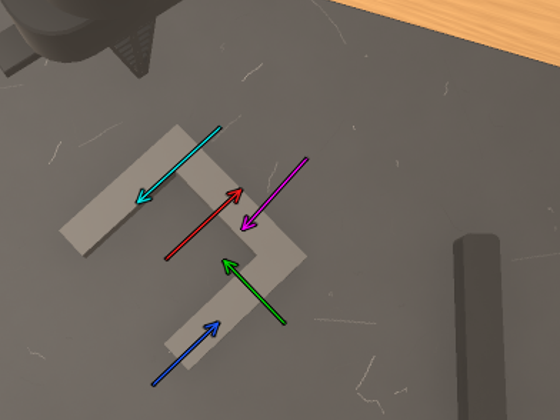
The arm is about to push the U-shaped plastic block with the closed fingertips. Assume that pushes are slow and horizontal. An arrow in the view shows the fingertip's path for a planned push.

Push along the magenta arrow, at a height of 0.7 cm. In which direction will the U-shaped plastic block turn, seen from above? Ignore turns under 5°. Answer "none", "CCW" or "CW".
CW
